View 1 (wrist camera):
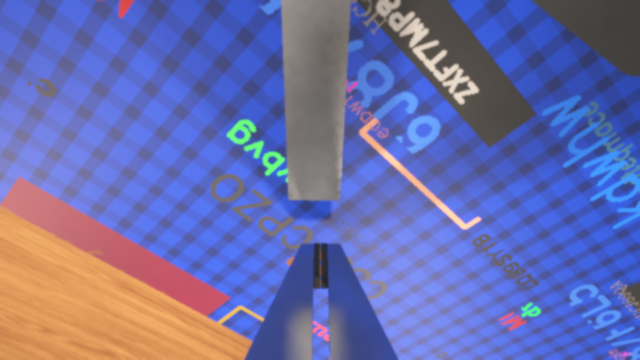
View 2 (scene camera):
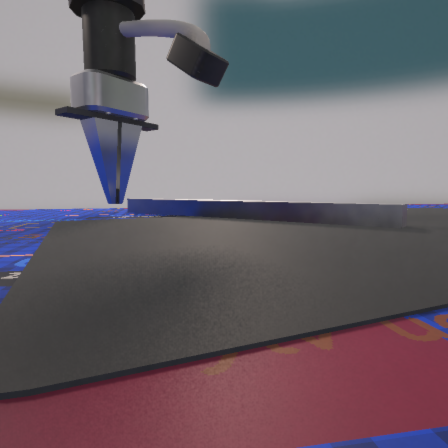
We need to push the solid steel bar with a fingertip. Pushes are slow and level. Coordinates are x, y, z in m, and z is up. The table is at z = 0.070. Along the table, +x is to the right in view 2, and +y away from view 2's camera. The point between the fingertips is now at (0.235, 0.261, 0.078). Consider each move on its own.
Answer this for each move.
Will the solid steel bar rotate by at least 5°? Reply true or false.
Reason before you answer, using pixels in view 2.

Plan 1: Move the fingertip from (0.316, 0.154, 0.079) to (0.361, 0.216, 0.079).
Center of mass: (233, 209)
Path: (177, 208) to (234, 204)
Looking along the push, its line passes 0.024 m left of the center of mass.
Pushing on the left turns it clockwise.
Answer: true

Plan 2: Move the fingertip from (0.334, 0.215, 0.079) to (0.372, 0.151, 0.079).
Center of mass: (233, 209)
Path: (205, 203) to (251, 207)
Looking along the push, its line passes 0.001 m left of the center of mass.
That leaves almost no lever to turn it.
Answer: false

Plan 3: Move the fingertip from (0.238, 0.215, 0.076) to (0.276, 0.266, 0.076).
Center of mass: (233, 209)
Path: (104, 208) to (155, 205)
Looking along the push, its line passes 0.122 m left of the center of mass.
Pushing on the left turns it clockwise.
Answer: true

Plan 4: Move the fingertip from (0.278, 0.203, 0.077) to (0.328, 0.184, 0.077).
Center of mass: (233, 209)
Path: (143, 207) to (196, 207)
Looking along the push, its line passes 0.001 m left of the center of mass.
That leaves almost no lever to turn it.
Answer: false
